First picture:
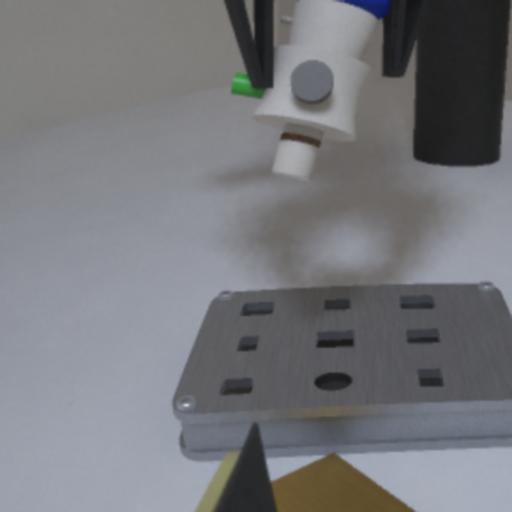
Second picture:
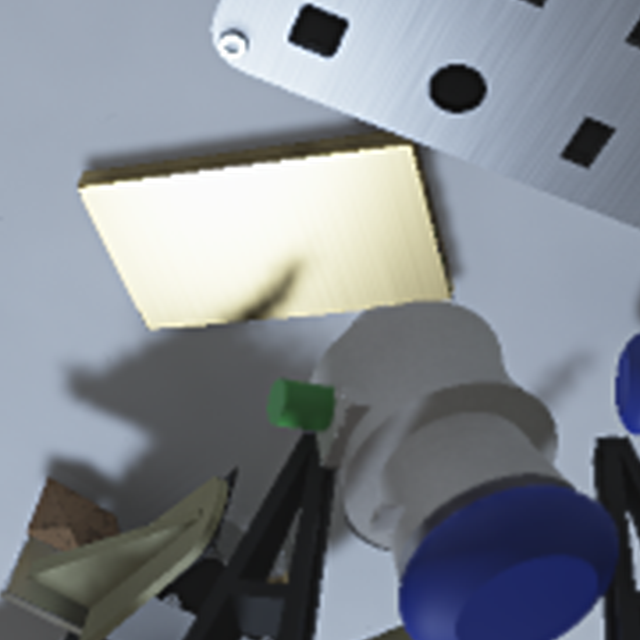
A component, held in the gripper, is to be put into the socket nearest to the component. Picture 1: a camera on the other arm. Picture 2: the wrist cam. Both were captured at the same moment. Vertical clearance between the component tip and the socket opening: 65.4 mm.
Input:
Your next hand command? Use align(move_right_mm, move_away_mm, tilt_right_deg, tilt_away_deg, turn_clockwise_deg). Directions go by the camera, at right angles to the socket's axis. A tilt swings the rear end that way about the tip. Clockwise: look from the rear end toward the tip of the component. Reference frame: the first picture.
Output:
align(9.2, 4.6, -15, -19, 0)
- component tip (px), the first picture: x=291, y=176
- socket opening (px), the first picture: x=333, y=381
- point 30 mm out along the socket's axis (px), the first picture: x=329, y=290
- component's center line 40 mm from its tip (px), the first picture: x=330, y=35
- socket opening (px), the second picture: x=457, y=89
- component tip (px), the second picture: x=380, y=333
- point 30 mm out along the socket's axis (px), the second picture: x=454, y=183
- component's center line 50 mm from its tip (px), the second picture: x=507, y=571
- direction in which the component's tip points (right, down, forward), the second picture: [-0.29, -0.33, 0.90]
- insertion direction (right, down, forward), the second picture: [0.07, -0.53, 0.84]
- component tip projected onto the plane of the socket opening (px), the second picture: x=405, y=92
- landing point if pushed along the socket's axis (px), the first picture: x=303, y=391
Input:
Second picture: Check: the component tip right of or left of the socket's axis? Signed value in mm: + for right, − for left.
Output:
-10.2
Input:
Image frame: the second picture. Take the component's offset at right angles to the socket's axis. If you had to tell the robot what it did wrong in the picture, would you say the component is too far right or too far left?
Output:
I'd say it's too far left.
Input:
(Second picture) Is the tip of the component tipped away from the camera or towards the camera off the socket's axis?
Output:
away
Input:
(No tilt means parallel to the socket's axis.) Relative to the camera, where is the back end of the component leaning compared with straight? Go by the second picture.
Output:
Toward the camera
